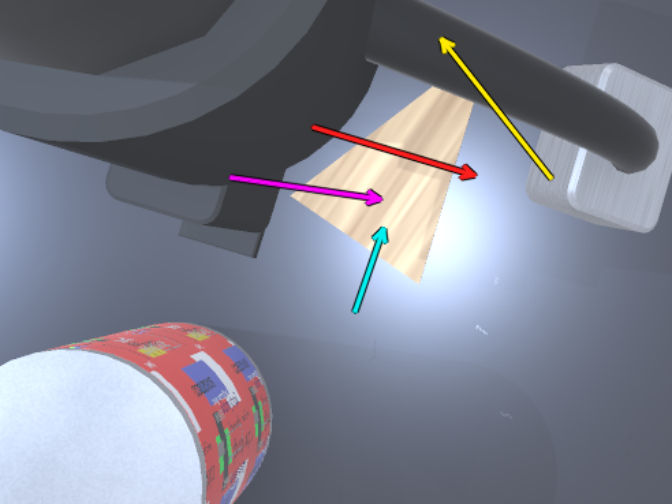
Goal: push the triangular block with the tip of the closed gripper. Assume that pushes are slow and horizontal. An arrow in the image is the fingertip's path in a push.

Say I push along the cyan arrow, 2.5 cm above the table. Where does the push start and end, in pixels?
From (355, 311) to (383, 229)

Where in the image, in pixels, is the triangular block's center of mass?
(402, 178)

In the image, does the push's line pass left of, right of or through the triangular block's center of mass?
Through it

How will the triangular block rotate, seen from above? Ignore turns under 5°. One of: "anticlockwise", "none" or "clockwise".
none
